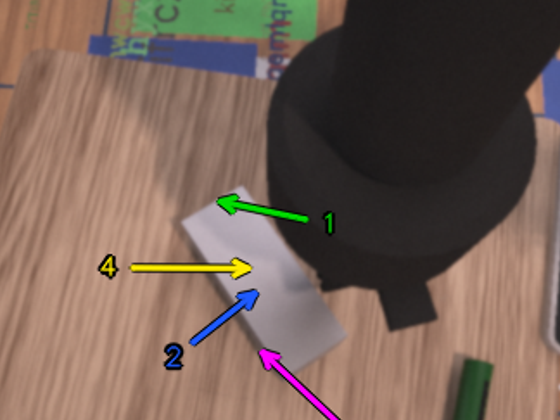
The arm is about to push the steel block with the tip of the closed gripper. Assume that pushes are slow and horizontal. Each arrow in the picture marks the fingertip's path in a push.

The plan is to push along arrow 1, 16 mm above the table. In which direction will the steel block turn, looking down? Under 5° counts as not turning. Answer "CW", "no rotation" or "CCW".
CCW
